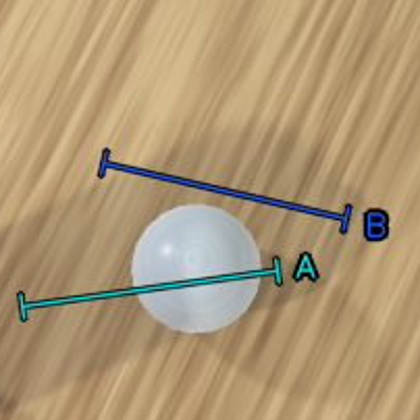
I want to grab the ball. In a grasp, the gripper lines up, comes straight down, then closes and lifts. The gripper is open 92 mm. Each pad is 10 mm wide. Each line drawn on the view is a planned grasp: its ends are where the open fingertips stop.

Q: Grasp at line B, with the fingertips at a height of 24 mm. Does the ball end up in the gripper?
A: No.
